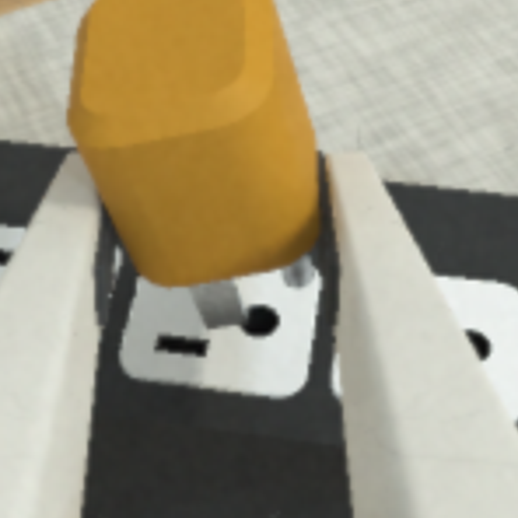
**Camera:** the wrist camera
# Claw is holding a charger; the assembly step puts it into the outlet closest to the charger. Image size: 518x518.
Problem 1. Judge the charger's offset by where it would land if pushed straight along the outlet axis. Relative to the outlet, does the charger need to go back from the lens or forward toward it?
Back from the lens, 2 mm.
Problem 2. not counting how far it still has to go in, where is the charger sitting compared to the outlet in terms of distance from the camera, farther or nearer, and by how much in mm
nearer, 2 mm
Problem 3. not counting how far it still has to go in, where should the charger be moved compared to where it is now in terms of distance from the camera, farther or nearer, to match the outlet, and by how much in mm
farther, 2 mm
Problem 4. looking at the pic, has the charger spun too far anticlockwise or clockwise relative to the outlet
anticlockwise
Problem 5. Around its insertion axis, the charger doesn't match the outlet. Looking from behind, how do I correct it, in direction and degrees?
Clockwise by 9°
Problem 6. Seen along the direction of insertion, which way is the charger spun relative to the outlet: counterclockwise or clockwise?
It's spun counterclockwise.
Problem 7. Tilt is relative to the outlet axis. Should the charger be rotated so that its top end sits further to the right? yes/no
yes
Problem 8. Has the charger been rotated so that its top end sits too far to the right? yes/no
no
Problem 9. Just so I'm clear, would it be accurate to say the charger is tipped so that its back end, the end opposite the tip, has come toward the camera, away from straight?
No
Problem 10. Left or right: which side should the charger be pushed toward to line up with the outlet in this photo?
left
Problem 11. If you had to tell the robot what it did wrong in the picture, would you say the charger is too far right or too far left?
I'd say it's too far right.
